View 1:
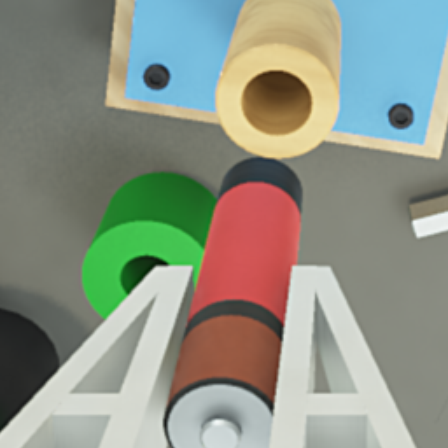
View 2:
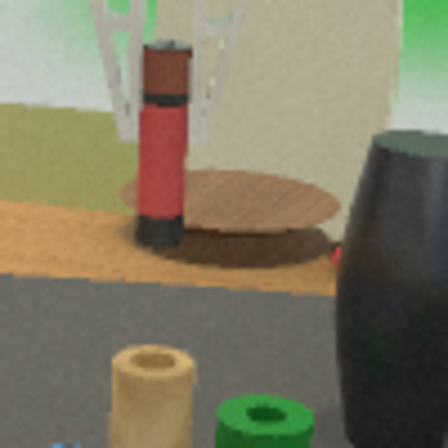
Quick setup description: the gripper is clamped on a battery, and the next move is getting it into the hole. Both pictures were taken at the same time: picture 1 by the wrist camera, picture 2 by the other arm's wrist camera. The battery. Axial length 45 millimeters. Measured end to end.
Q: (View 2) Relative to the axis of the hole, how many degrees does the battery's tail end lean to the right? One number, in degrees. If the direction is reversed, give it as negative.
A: 0
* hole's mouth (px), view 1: (276, 103)
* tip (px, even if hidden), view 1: (261, 192)
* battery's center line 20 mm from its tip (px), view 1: (247, 279)
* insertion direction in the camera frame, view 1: [0.00, -0.34, 0.94]
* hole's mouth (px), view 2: (153, 360)
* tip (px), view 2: (158, 241)
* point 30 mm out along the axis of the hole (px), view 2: (159, 234)
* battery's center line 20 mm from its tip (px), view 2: (162, 154)
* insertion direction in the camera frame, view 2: [-0.04, 0.89, 0.46]
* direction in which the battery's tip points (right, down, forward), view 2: [-0.04, 0.89, 0.46]
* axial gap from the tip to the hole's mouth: 28.3 mm
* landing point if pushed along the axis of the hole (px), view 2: (153, 360)
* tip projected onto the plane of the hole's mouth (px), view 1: (276, 103)
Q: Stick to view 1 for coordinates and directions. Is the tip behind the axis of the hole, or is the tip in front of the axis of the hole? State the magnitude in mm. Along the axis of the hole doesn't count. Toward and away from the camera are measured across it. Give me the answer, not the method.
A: 0.1 mm behind
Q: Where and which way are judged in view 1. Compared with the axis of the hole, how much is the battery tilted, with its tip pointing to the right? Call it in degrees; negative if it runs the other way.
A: 0
